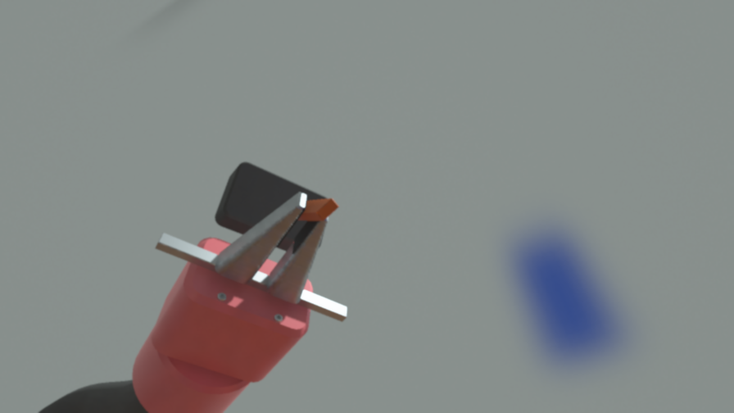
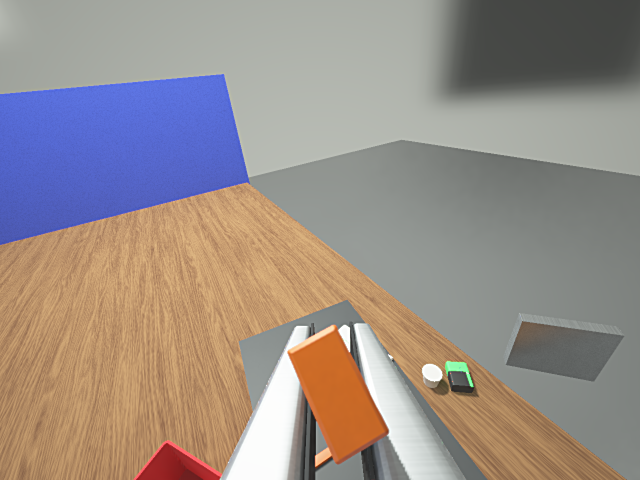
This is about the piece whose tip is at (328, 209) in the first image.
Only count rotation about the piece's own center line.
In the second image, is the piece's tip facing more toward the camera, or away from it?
away

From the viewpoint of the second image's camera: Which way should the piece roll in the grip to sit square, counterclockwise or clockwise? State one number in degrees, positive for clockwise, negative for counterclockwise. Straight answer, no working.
25
